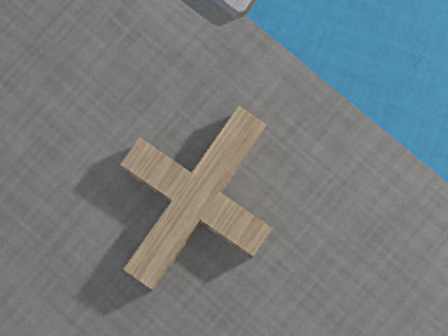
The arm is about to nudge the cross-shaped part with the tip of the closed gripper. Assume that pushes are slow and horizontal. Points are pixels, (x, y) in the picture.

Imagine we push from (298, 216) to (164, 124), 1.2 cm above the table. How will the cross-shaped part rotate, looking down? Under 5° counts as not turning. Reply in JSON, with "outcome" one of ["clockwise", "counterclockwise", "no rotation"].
{"outcome": "counterclockwise"}
